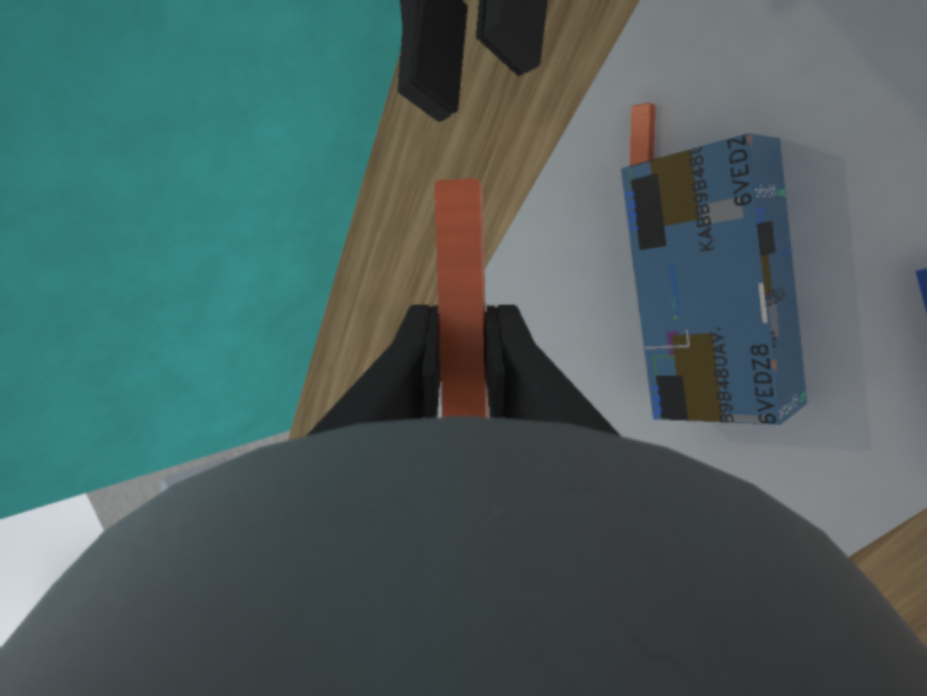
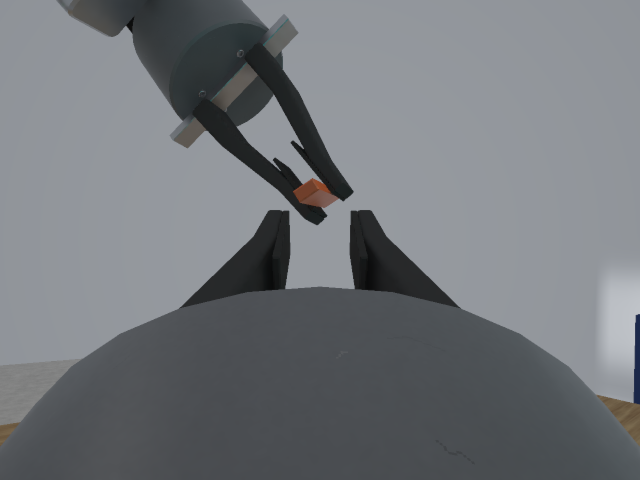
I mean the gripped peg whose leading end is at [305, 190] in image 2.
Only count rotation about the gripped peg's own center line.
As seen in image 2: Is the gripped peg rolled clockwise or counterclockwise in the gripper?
clockwise

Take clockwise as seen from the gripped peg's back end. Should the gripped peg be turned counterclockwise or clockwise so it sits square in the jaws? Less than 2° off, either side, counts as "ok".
clockwise
